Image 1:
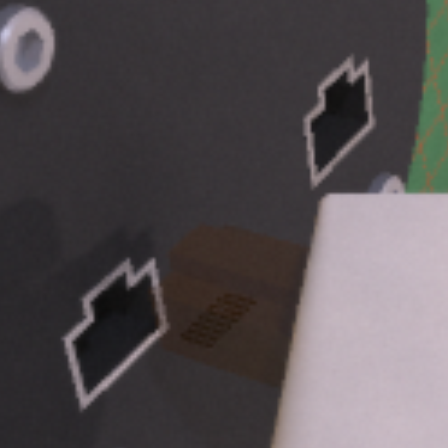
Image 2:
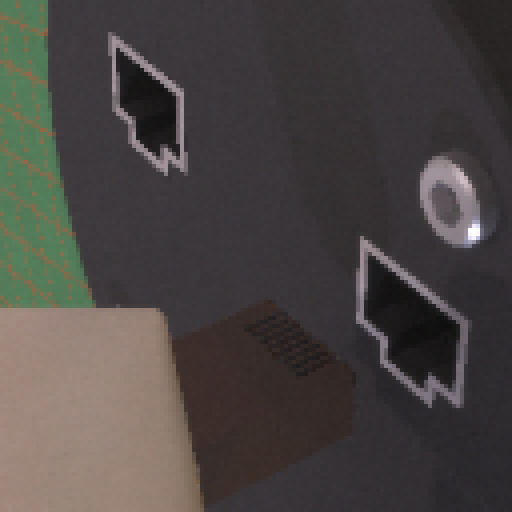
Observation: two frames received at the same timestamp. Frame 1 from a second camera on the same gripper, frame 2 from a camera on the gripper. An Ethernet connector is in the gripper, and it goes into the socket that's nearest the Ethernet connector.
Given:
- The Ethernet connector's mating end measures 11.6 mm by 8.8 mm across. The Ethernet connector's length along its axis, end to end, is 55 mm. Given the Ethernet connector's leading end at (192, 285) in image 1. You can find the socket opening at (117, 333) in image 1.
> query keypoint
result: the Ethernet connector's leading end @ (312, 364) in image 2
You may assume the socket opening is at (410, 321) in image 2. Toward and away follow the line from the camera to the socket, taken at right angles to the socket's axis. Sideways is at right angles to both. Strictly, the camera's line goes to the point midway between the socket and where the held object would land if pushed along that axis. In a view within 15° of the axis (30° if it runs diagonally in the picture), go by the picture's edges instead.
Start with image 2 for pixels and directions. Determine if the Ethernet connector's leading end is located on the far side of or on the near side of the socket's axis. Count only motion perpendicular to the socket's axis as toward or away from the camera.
far side
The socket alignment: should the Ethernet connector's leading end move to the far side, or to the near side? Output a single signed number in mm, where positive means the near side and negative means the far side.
6.5
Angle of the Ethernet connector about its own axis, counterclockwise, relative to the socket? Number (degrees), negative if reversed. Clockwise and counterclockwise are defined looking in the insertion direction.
0
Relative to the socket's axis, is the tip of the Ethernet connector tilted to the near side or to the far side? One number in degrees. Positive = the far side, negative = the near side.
0
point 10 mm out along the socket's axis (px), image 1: (207, 364)
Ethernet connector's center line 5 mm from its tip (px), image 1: (237, 299)
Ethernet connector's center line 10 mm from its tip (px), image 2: (207, 414)
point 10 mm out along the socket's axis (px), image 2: (304, 367)
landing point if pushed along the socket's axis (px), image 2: (373, 337)
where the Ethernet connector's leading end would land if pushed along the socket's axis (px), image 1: (138, 267)
